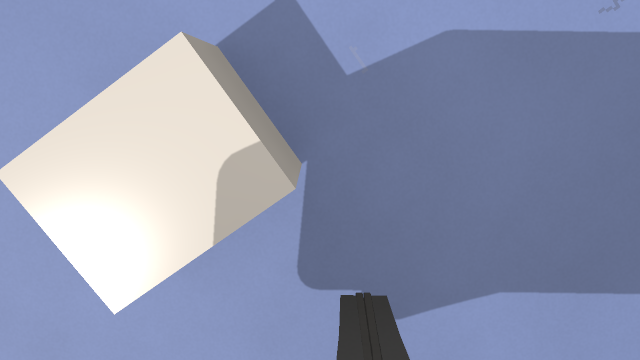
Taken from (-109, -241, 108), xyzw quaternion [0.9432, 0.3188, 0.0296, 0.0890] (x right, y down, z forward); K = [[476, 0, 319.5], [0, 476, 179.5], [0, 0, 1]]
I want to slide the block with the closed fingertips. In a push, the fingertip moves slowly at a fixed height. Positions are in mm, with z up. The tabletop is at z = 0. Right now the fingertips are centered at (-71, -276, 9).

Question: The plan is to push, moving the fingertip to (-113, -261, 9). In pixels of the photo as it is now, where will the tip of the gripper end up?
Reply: (248, 152)

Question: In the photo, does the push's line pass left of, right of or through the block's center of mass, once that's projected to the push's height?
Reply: Right of it

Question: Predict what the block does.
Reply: It slides, and turns counterclockwise by about 30° (seen from above).

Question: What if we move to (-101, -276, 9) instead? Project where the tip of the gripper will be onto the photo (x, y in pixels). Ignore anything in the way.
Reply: (251, 241)

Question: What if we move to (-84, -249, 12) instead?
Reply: (396, 193)
